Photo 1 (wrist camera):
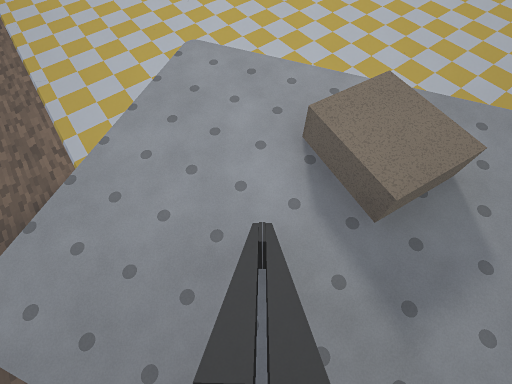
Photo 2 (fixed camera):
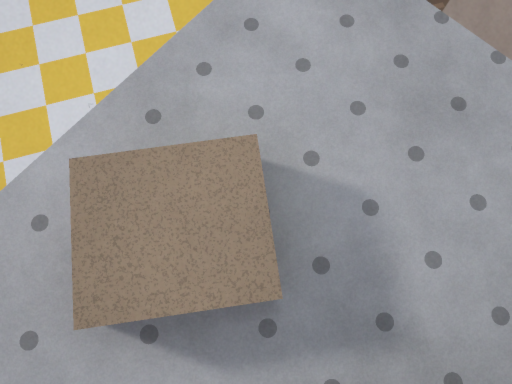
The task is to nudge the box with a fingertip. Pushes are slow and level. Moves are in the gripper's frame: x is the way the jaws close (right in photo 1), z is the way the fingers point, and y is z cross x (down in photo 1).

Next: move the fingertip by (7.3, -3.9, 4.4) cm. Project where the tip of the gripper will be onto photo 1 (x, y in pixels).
(373, 150)

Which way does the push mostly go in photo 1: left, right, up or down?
right

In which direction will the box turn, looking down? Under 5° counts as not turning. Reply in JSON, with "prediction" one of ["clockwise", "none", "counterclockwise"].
{"prediction": "none"}
